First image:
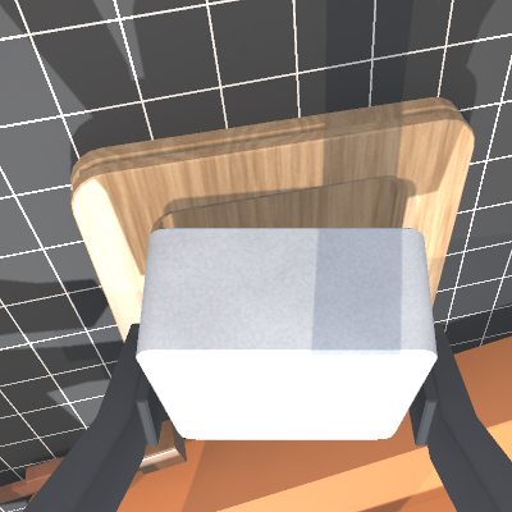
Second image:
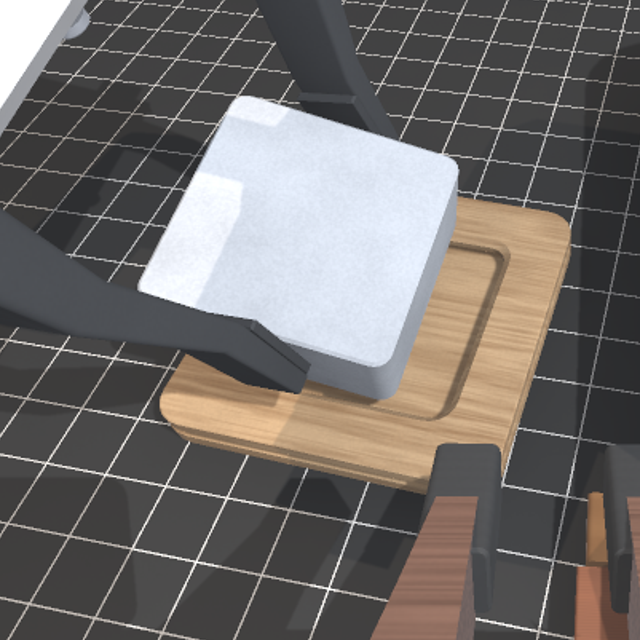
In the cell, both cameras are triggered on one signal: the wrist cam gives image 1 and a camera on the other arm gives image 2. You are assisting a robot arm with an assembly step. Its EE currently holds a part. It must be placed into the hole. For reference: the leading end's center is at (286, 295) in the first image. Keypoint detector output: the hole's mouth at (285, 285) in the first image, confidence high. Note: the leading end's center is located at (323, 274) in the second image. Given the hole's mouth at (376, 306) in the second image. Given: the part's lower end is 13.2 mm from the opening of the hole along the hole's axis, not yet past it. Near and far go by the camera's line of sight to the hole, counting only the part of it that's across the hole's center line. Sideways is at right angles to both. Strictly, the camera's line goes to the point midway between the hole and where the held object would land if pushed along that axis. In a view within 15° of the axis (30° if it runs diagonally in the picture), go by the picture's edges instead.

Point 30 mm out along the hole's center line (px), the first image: (312, 374)
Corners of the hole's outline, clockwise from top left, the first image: (155, 220), (402, 179), (378, 332), (193, 369)
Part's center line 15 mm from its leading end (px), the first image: (286, 351)
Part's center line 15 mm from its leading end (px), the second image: (315, 248)
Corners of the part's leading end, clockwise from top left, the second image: (261, 158), (456, 217), (390, 401), (175, 338)
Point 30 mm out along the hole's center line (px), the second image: (352, 230)
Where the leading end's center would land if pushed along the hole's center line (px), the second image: (335, 305)
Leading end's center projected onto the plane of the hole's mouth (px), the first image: (275, 257)
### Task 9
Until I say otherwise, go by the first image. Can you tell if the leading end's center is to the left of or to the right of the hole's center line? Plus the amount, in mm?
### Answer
Left, 0.3 mm
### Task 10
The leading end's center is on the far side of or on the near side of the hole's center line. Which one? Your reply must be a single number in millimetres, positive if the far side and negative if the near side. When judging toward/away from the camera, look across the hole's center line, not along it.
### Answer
-11.3
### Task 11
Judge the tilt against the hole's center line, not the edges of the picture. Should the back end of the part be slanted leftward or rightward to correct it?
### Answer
It should be slanted rightward.
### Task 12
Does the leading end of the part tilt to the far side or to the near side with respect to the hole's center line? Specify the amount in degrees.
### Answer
Near side, 10°
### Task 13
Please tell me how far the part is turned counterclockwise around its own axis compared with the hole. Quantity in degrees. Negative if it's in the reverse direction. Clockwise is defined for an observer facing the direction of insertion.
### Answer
0
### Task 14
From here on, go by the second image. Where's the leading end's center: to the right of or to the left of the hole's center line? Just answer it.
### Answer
Left
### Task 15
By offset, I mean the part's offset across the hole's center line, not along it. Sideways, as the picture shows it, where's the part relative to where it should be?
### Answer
Too far left
